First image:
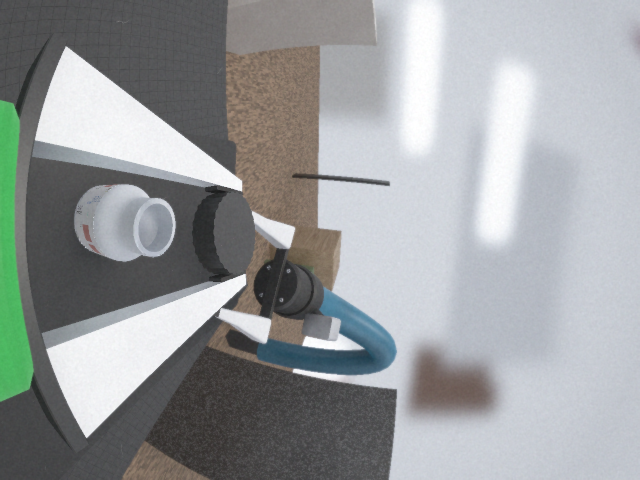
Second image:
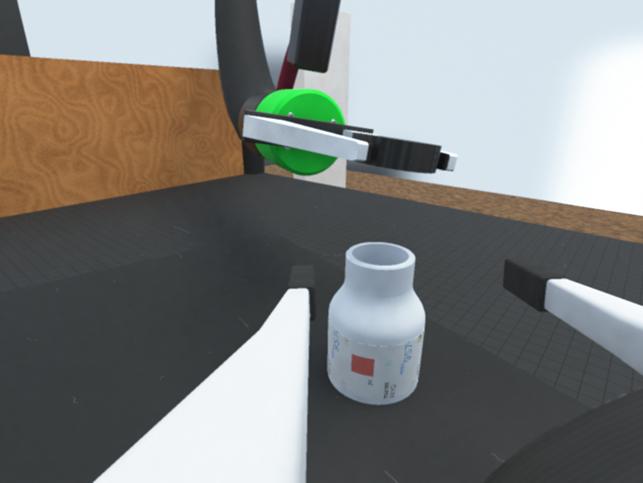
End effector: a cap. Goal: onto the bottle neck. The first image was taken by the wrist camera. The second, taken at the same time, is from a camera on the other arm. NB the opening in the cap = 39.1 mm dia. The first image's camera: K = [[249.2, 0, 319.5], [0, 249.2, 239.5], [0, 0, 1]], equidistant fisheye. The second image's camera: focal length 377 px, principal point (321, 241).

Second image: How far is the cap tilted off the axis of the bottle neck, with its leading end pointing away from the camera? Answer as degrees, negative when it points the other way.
-5

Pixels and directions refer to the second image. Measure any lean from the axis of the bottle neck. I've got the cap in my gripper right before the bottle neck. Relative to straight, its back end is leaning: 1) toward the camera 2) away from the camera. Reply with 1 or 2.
2

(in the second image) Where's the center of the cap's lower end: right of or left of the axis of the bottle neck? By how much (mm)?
right, 3 mm

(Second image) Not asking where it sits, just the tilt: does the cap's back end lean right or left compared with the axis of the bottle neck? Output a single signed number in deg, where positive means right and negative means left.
7
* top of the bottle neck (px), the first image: (156, 227)
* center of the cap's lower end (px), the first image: (217, 233)
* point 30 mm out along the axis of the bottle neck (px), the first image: (189, 233)
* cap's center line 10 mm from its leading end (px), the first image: (232, 233)
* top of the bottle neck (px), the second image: (380, 253)
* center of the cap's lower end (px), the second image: (391, 165)
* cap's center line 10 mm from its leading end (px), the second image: (395, 144)
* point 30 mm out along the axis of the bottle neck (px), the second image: (383, 200)
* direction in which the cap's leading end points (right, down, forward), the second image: [-0.15, 0.94, 0.30]
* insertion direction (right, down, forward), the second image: [-0.01, 0.93, 0.36]
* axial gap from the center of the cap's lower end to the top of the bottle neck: 49 mm
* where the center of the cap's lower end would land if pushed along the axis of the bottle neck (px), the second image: (384, 255)
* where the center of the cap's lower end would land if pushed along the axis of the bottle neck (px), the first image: (159, 225)
